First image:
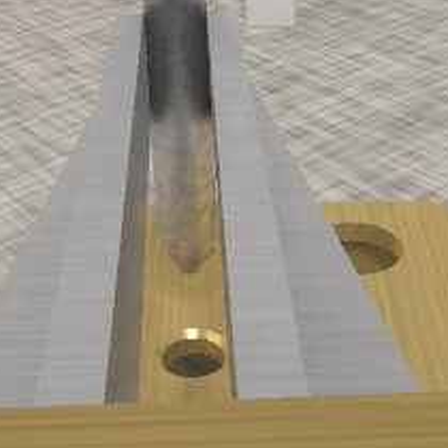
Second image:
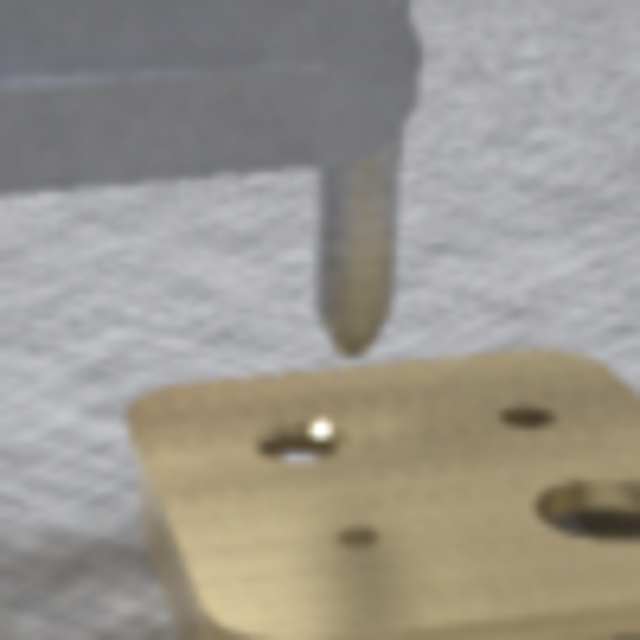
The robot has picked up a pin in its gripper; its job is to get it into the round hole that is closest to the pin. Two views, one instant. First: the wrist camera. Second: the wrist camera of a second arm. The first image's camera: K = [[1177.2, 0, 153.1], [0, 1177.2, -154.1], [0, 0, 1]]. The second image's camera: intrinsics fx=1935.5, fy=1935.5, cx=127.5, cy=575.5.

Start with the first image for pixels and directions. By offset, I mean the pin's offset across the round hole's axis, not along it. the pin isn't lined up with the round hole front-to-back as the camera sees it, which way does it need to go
forward, toward the camera
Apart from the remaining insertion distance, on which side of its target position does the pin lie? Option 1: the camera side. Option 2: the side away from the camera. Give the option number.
2
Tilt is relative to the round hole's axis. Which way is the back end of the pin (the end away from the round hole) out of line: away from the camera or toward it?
Away from the camera
